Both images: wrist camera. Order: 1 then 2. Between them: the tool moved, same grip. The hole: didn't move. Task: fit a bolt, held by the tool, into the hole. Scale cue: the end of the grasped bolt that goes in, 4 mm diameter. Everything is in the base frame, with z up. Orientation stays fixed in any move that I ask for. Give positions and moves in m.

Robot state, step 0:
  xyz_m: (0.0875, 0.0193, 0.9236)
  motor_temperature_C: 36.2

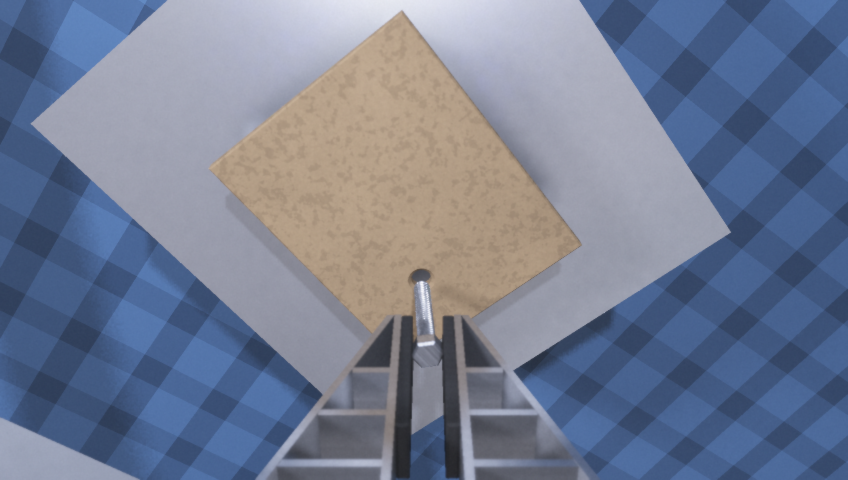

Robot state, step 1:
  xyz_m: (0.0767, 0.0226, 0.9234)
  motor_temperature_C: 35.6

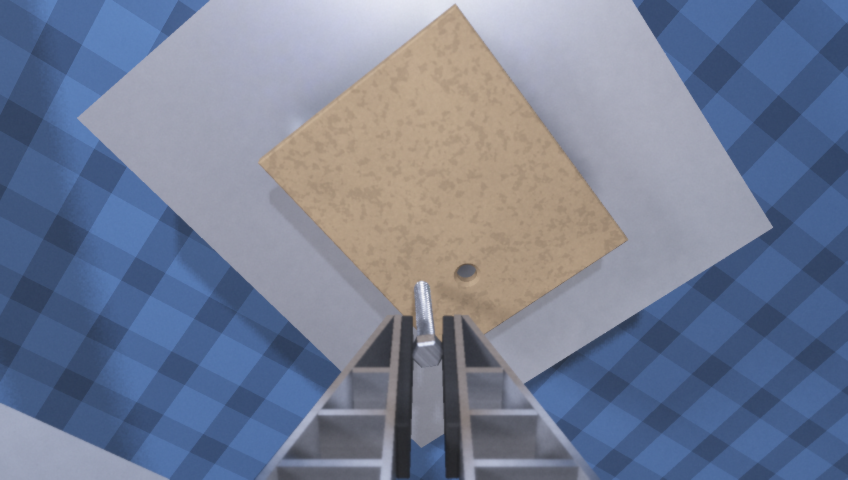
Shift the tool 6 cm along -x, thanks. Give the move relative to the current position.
(-0.0600, 0.0000, 0.0000)

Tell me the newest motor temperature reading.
35.6 C
